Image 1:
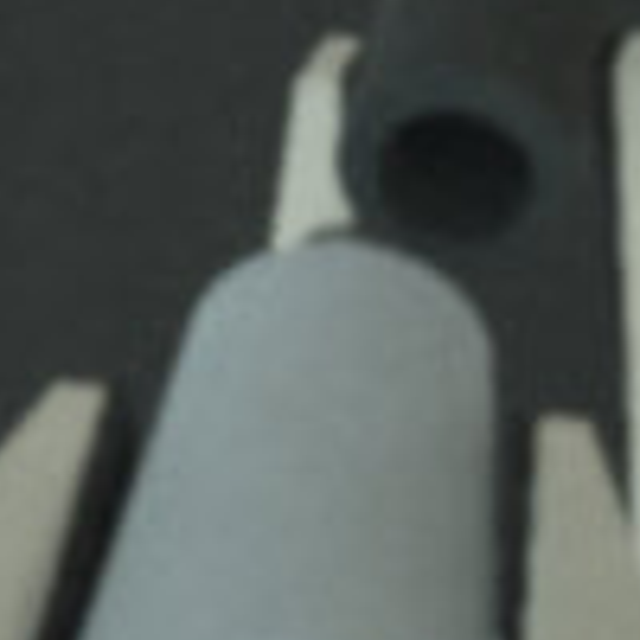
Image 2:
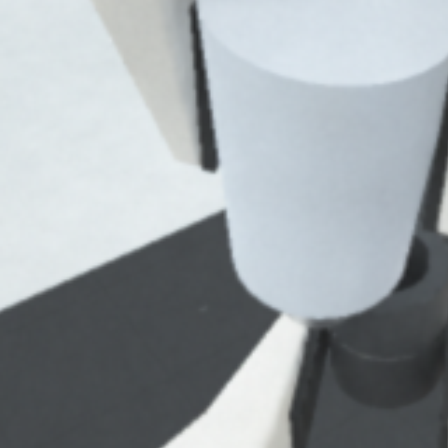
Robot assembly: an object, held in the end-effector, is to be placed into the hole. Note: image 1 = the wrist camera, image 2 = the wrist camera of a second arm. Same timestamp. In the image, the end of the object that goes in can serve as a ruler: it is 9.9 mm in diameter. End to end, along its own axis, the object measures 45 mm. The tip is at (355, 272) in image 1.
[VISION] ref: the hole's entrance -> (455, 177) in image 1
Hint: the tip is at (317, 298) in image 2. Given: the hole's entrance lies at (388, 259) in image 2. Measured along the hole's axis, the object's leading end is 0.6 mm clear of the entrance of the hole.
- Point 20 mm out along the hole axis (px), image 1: (403, 369)
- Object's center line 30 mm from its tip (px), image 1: (304, 586)
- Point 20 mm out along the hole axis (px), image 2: (387, 148)
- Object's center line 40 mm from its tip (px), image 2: (333, 44)
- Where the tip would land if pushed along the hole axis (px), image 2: (318, 301)
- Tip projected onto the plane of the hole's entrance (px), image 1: (357, 267)
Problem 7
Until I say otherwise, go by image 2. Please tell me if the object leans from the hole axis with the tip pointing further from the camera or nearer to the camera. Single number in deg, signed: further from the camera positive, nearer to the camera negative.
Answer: 1
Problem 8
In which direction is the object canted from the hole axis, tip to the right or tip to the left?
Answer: Left
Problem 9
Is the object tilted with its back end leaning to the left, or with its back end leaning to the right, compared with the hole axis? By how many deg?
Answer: Right, 5°
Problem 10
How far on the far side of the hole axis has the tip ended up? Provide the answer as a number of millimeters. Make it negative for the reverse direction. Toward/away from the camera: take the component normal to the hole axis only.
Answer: -6
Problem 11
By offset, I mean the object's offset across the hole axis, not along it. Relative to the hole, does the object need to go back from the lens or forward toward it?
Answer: Back from the lens, 6 mm.
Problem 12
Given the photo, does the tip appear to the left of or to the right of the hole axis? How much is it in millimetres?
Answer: Left, 9 mm
